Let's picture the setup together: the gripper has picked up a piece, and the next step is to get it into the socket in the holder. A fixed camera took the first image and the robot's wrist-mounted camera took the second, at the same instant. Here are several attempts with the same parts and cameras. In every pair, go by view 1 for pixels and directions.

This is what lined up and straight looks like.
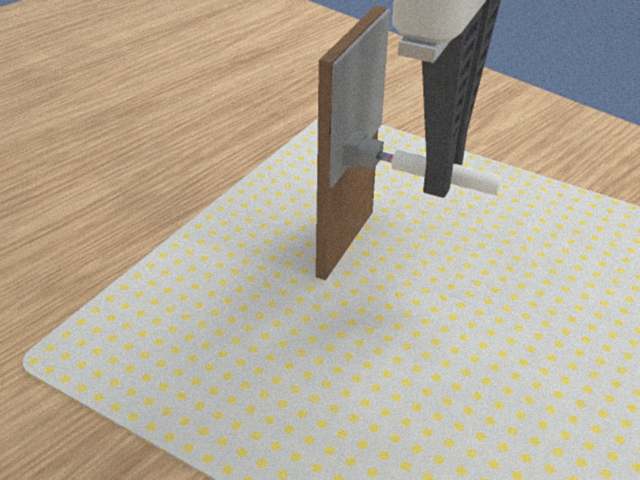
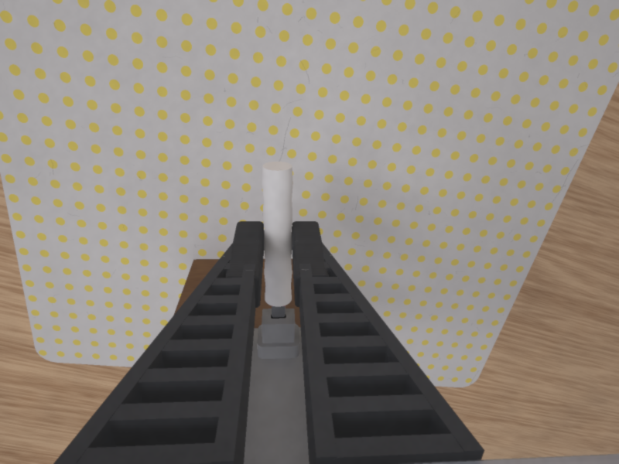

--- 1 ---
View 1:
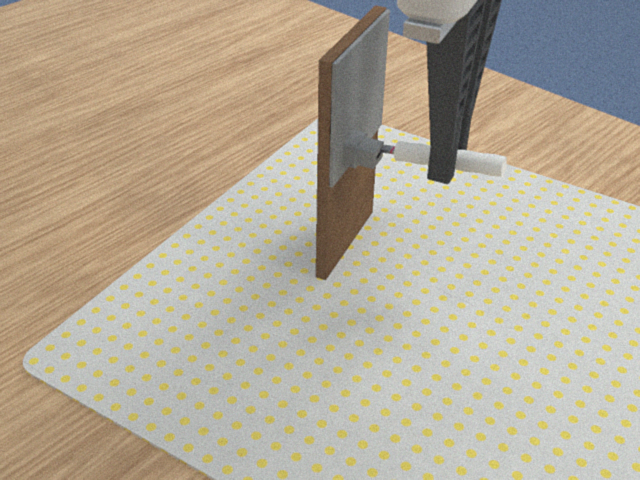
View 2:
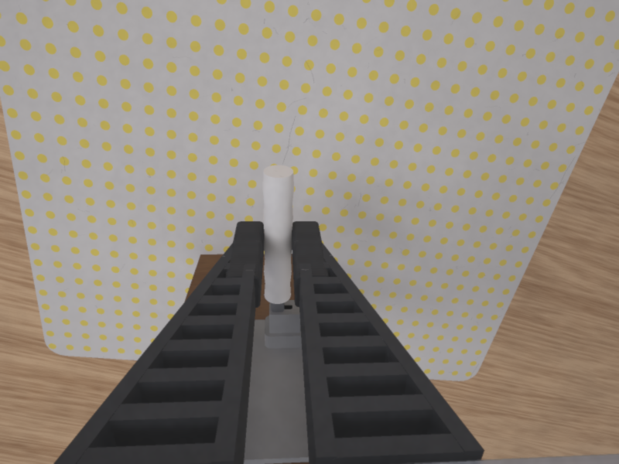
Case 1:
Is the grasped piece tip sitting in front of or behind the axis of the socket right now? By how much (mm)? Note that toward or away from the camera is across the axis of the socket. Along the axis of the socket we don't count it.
behind, 1.2 mm
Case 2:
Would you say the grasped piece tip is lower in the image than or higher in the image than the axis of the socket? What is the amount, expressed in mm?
higher, 3.7 mm
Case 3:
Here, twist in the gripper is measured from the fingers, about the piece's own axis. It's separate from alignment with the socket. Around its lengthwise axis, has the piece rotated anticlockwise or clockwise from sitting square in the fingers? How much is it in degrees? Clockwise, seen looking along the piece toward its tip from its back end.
0.0 deg
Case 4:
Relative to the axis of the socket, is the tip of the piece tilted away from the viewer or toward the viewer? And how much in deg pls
away, 4.2 deg
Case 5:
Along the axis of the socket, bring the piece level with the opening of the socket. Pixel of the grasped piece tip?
[381, 148]

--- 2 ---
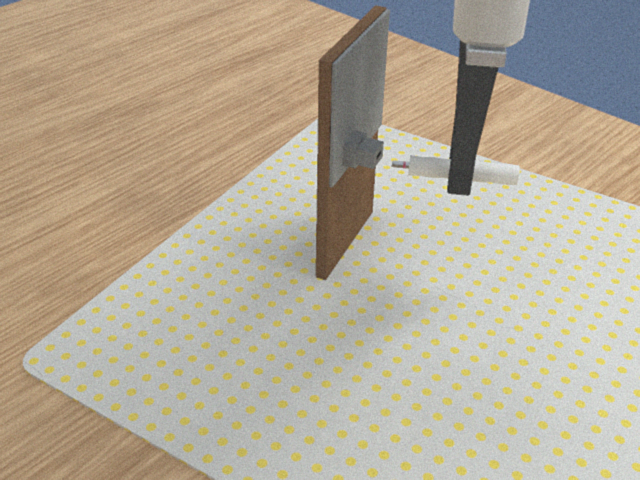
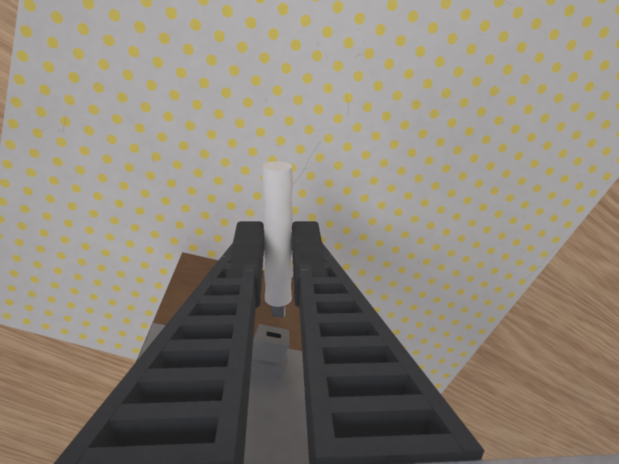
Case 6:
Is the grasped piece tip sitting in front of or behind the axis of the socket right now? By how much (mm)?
behind, 1.8 mm
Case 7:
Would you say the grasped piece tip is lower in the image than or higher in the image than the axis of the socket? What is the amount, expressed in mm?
lower, 2.5 mm
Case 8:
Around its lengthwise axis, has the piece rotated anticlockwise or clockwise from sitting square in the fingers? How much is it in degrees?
clockwise, 13.1 deg
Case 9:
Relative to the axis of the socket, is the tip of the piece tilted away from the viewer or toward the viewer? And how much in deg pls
toward, 13.0 deg
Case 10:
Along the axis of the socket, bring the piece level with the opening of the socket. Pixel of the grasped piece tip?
[378, 160]

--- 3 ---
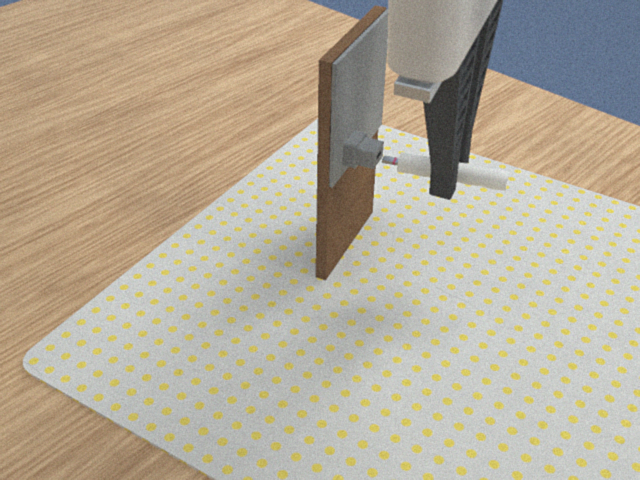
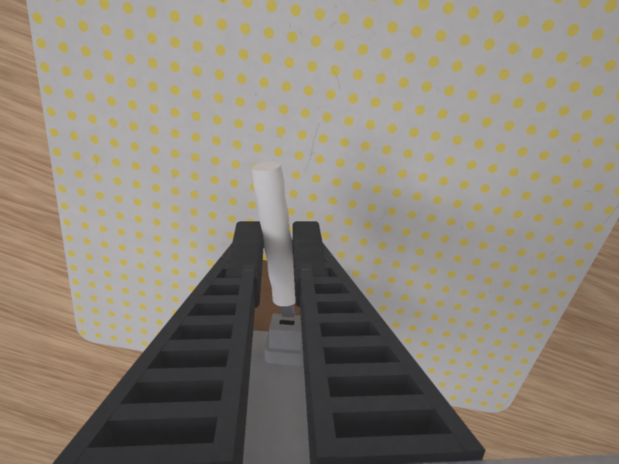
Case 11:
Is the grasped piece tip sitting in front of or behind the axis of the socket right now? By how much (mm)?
behind, 0.3 mm
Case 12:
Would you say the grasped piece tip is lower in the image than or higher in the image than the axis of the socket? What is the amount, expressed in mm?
lower, 1.4 mm
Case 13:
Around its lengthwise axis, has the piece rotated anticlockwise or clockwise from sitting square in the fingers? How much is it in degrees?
clockwise, 14.3 deg
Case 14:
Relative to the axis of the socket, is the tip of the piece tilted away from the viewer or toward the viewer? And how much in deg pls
toward, 5.8 deg
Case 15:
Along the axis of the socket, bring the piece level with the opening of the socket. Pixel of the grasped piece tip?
[378, 157]

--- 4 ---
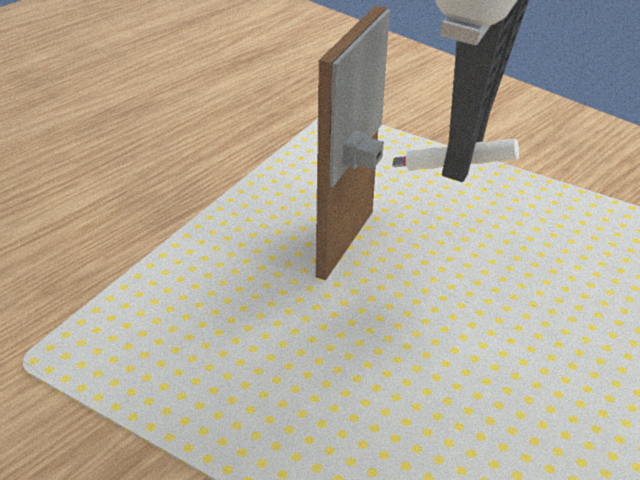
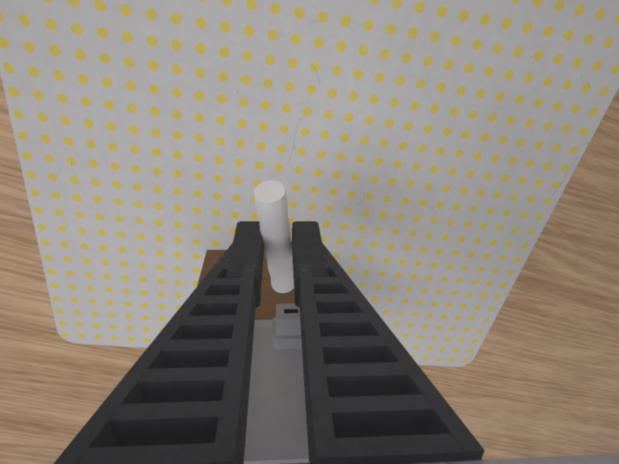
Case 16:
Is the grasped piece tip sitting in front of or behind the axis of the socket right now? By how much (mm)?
behind, 4.1 mm
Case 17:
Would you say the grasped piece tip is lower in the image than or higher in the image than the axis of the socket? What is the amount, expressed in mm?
lower, 1.7 mm
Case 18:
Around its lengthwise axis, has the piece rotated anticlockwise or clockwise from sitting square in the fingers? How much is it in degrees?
anticlockwise, 21.3 deg
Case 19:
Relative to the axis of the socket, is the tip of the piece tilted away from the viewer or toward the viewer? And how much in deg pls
away, 7.1 deg
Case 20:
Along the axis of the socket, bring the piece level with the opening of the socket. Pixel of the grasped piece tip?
[380, 159]
